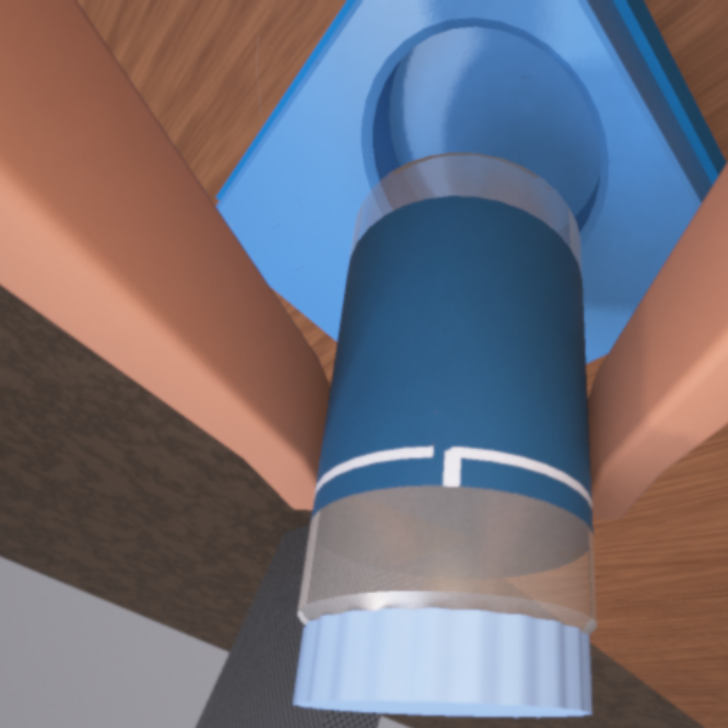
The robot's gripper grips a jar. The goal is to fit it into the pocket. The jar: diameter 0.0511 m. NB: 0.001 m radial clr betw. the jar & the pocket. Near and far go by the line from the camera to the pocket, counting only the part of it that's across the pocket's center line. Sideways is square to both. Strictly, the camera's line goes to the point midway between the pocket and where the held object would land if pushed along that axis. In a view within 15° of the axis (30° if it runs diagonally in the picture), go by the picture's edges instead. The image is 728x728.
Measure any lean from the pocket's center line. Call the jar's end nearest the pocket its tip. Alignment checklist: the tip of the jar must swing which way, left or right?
right
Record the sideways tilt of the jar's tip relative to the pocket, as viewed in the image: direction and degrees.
Left, 13°
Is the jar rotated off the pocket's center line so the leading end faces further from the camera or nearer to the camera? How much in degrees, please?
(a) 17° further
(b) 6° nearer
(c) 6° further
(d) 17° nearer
b
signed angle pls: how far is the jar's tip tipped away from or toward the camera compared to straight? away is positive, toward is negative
-6°
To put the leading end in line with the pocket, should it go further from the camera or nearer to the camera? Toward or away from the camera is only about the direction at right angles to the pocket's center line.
nearer
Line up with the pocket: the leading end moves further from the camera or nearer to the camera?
nearer
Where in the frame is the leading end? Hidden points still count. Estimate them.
[468, 253]
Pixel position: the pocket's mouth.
[482, 176]
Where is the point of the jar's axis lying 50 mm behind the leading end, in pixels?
[458, 447]
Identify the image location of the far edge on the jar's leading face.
[439, 318]
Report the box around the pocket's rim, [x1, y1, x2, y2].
[369, 31, 599, 279]
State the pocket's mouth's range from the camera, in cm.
15.3 cm
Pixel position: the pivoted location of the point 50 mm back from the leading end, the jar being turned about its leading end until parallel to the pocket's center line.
[406, 416]
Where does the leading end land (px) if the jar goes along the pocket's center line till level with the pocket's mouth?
[482, 214]
